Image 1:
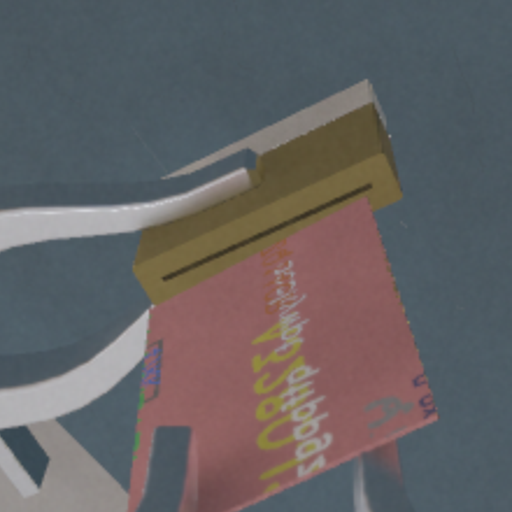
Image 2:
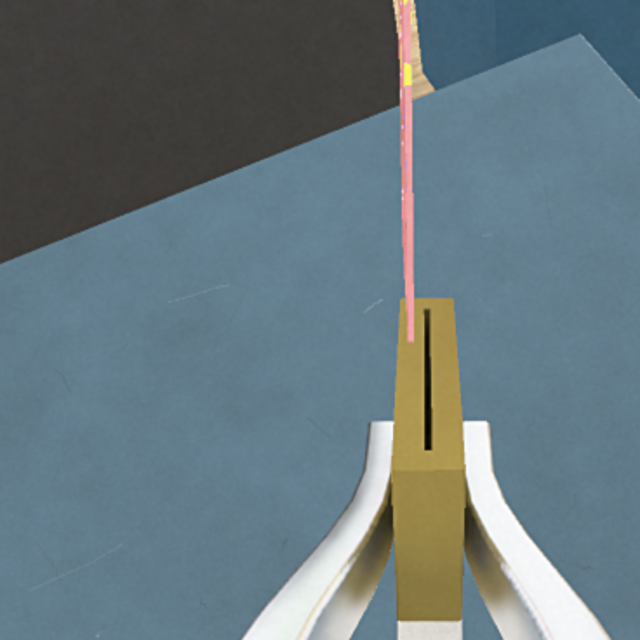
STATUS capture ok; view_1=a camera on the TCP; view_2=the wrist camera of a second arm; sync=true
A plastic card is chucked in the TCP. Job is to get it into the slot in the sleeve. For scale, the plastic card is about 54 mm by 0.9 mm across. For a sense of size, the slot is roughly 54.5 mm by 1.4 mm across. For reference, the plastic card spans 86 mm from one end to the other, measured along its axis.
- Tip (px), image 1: [255, 255]
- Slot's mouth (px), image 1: [264, 233]
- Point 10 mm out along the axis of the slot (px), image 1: [263, 252]
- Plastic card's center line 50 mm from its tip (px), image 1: [264, 371]
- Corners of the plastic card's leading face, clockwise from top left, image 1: [154, 306], [360, 198], [362, 202], [156, 309]
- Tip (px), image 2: [407, 281]
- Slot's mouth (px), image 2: [427, 369]
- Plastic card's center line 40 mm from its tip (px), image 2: [404, 41]
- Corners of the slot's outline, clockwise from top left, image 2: [423, 310], [430, 310], [432, 447], [424, 447]
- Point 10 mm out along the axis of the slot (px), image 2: [427, 323]
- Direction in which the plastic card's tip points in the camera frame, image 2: [0.01, 0.87, 0.50]
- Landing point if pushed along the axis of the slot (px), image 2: [409, 368]
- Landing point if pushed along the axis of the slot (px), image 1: [257, 220]

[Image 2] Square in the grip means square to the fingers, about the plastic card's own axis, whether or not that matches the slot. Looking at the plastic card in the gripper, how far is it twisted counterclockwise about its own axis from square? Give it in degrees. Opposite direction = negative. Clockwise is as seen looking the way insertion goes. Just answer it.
28

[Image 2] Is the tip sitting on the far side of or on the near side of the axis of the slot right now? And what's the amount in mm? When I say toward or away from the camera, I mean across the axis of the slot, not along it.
0 mm

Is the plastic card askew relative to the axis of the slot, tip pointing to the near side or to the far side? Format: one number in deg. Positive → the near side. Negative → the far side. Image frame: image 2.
4

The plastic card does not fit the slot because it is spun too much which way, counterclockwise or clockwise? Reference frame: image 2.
counterclockwise

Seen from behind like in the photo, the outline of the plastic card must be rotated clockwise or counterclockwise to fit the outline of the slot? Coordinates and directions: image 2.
clockwise

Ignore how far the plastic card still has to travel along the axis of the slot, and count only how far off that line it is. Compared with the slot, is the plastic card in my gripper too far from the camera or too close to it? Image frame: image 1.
It's too close to the camera.

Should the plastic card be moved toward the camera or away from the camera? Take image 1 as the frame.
away from the camera
